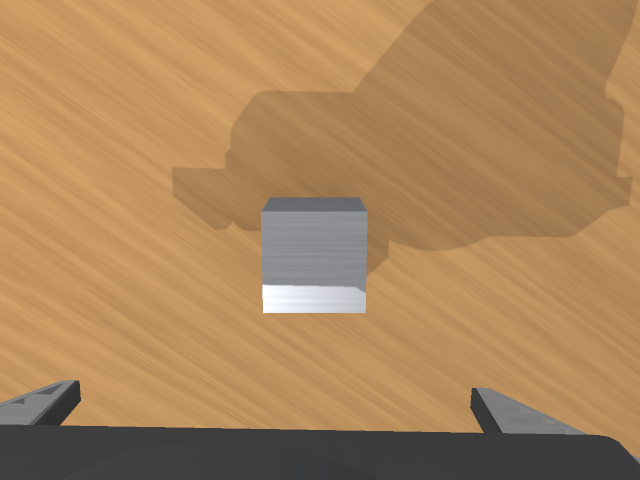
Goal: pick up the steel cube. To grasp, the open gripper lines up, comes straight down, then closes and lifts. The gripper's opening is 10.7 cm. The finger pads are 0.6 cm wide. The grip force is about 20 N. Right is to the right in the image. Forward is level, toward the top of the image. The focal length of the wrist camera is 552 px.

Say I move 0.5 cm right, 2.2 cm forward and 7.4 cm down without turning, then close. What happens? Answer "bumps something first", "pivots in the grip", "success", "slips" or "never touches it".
success

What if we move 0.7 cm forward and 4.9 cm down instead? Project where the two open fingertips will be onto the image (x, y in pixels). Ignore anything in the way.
(136, 309) and (435, 314)

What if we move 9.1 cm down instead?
(169, 291) and (414, 296)

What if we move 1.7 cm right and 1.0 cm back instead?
(146, 422) and (531, 429)
